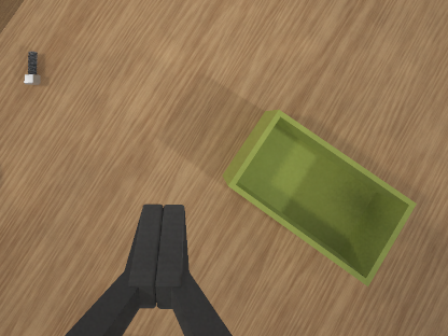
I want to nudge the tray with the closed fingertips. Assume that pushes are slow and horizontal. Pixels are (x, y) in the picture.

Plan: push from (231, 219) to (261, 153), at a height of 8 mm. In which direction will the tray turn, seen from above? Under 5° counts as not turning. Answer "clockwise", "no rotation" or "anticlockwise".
clockwise
